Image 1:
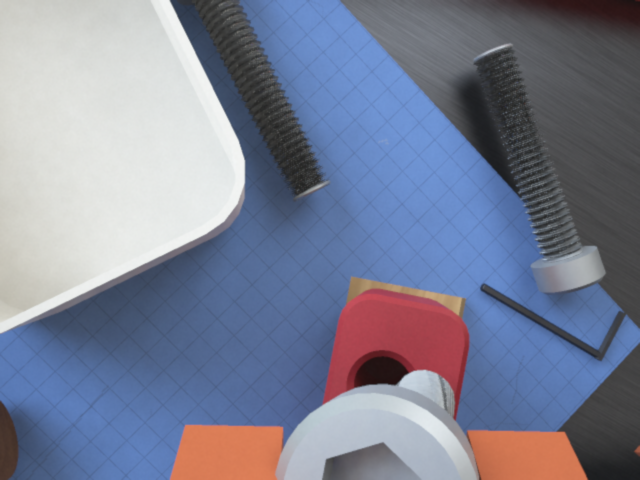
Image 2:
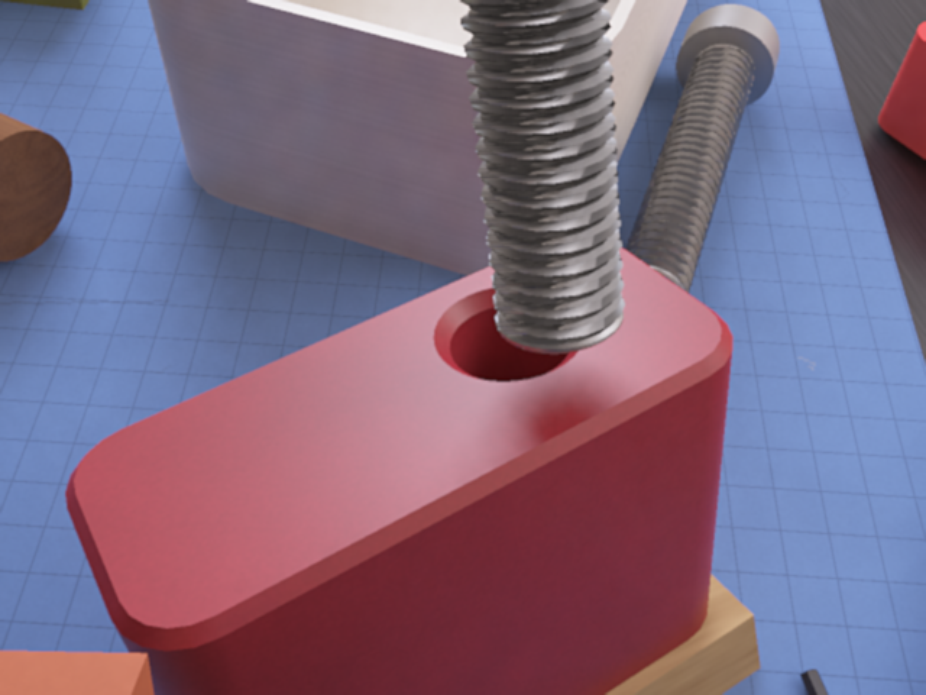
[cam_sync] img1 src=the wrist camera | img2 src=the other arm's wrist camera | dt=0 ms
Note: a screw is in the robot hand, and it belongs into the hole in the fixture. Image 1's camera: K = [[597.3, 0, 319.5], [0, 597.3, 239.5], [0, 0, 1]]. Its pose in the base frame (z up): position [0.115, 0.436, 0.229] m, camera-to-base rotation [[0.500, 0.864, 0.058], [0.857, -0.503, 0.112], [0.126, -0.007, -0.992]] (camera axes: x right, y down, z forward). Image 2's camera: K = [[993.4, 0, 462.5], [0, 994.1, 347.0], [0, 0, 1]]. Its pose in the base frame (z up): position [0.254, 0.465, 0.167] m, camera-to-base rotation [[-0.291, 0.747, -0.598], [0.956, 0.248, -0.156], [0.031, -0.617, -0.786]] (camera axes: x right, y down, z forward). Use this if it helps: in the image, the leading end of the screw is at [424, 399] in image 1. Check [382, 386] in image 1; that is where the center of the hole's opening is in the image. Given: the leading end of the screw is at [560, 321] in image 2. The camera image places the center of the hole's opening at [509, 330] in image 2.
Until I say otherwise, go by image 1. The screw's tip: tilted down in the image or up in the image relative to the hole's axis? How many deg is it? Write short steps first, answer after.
Tip at [424, 399]
50 mm back along its center line: [407, 433]
If it were straight, that would be at [439, 456]
The difference has a component of 20.8 px up in the image
At about 5.47 px/mm, that's 20.8 / 5.47 = 3.8 mm
Its back end leans asin(3.8 / 50) = 4° that way, so its tip points down in the image
Answer: down, 4 degrees
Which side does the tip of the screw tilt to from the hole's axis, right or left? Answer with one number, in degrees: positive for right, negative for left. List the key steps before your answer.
Tip at [424, 399]
50 mm back along its center line: [407, 433]
If it were straight, that would be at [439, 456]
The difference has a component of 32.2 px left
At about 5.46 px/mm, that's 32.2 / 5.46 = 5.9 mm
Its back end leans asin(5.9 / 50) = 7° that way, so its tip points right
Answer: 7
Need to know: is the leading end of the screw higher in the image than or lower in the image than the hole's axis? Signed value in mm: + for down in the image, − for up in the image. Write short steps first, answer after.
Tip at [424, 399], hole at [382, 386]
Gap along the axis ≈ 8.3 mm
Pushed straight in, it lands at [423, 393]
Its miss has a component of 5.3 px down in the image
Scale that way ≈ 3.58 px/mm
Offset = 5.3 / 3.58 = 1.5 mm
Answer: 1.5
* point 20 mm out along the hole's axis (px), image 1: [381, 402]
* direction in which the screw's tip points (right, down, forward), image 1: [0.23, 0.13, 0.96]
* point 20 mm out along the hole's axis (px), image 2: [498, 204]
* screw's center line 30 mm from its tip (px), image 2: [540, 80]
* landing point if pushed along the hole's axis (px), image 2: [562, 372]
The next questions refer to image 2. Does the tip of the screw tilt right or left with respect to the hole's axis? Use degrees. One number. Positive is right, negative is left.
1
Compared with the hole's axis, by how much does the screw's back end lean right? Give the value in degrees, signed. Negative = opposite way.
-1
